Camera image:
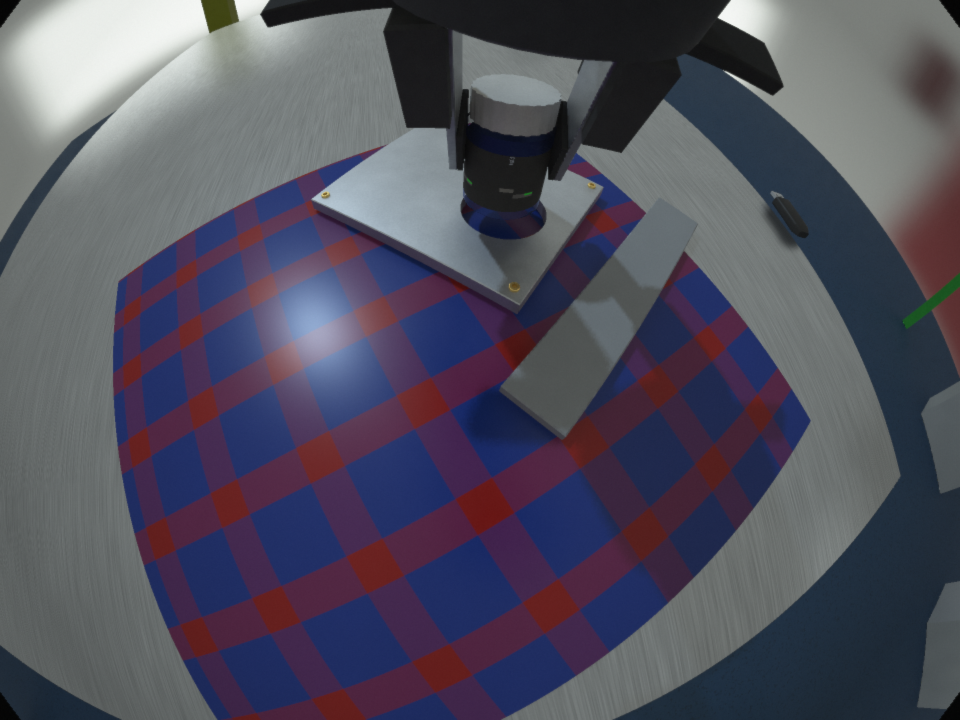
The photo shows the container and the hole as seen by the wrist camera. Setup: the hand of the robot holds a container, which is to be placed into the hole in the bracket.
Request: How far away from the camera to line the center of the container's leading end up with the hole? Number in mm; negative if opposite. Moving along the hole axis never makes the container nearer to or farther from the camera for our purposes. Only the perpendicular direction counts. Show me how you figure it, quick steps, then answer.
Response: Bottom at (500, 198), hole at (503, 209)
Gap along the axis ≈ 5.4 mm
Pushed straight in, it lands at (499, 207)
Its miss has a component of 1.5 px further from the camera
Scale that way ≈ 1.38 px/mm
Offset = 1.5 / 1.38 = 1.1 mm
Answer: -1.1

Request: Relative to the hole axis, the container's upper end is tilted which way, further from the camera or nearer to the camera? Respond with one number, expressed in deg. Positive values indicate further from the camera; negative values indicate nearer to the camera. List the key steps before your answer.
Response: Bottom at (500, 198)
50 mm back along its center line: (515, 96)
If it were straight, that would be at (515, 96)
The difference has a component of 0.1 px further from the camera
At about 0.97 px/mm, that's 0.1 / 0.97 = 0.1 mm
Its upper end leans asin(0.1 / 50) = 0° that way
Answer: 0

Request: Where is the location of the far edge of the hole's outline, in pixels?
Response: (507, 184)

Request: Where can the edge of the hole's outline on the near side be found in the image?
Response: (499, 238)

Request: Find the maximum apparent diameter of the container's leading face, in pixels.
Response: 67

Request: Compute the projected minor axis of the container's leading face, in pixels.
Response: 40

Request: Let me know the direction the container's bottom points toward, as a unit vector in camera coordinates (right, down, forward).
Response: [-0.07, 0.44, 0.90]

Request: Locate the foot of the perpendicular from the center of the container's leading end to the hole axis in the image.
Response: (505, 200)

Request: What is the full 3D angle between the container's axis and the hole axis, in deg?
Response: 0
